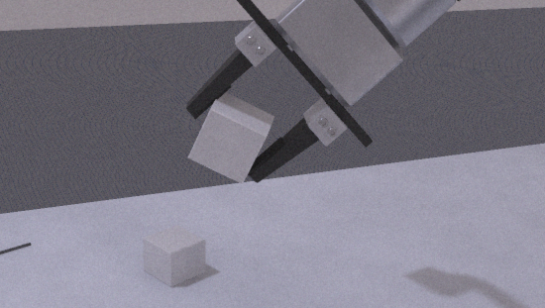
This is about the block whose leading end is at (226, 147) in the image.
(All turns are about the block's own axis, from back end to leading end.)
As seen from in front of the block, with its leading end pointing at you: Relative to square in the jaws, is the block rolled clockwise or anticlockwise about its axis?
anticlockwise

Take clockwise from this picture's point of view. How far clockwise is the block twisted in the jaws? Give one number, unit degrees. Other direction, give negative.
-23
